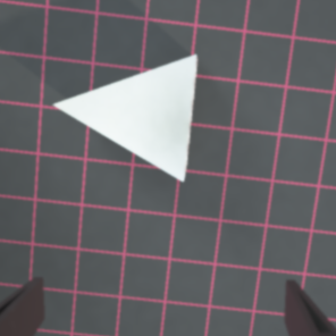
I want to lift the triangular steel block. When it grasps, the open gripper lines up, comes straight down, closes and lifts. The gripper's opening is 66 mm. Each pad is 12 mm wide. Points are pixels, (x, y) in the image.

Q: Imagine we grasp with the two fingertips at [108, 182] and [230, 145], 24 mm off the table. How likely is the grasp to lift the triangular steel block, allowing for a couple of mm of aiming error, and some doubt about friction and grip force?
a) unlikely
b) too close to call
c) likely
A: a
